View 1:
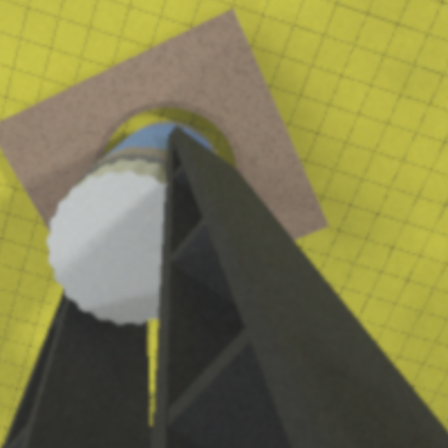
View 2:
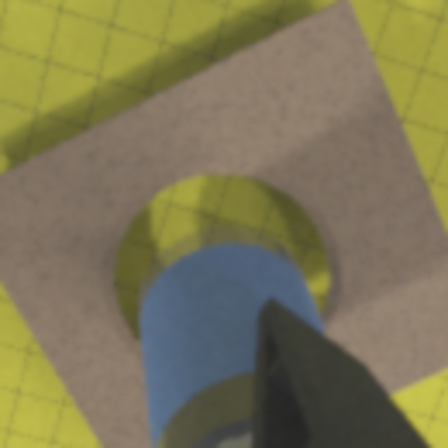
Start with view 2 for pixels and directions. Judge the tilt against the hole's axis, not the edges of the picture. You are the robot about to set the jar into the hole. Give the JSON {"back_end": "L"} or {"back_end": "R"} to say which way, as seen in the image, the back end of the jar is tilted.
{"back_end": "R"}
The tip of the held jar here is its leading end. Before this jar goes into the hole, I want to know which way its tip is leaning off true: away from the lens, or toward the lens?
Toward the lens
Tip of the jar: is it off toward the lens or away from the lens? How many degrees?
Toward the lens, 9°
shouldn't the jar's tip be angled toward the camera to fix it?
no
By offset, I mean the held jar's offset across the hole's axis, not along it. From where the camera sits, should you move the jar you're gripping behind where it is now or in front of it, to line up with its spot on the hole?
In front
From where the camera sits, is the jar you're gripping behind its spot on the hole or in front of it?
Behind
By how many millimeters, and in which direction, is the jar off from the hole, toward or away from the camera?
1.7 mm away from the camera
